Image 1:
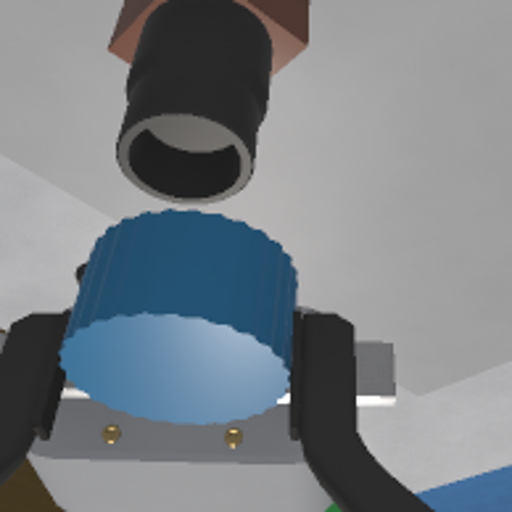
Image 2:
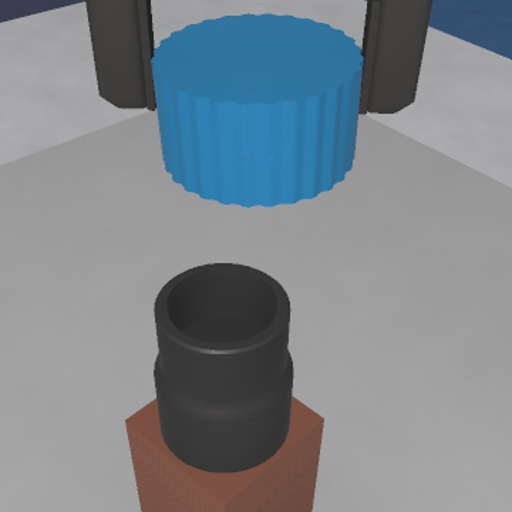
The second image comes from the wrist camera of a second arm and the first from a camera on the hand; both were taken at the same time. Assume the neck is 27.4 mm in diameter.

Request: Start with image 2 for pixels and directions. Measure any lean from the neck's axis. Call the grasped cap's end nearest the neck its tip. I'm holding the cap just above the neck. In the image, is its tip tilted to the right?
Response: Yes
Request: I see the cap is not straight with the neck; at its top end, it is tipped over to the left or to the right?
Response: It is tipped to the left.
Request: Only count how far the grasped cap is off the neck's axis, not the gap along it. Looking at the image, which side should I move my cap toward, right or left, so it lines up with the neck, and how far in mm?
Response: Left, 6.8 mm
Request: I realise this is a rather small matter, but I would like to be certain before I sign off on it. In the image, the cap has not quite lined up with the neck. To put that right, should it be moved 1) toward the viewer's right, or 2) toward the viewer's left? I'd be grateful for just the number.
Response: 2
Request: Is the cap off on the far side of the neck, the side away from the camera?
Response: Yes
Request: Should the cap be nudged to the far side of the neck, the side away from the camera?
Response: No
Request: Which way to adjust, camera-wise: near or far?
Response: Near.
